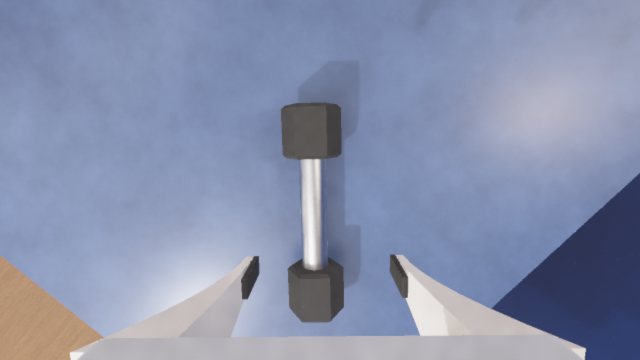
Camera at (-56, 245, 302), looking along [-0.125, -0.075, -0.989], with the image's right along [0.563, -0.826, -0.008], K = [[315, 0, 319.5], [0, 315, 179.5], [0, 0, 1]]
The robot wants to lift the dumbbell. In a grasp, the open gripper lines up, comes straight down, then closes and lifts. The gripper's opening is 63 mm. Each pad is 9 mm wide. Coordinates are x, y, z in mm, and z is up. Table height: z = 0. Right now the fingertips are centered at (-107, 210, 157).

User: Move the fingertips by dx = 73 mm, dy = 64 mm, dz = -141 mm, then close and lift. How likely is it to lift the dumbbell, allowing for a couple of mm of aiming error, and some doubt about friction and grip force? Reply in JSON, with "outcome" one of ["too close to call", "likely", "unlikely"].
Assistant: {"outcome": "unlikely"}

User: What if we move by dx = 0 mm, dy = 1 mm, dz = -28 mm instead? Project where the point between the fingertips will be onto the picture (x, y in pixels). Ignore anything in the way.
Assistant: (322, 242)

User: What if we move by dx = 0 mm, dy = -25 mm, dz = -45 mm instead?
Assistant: (356, 255)

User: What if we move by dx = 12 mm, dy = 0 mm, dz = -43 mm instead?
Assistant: (335, 219)
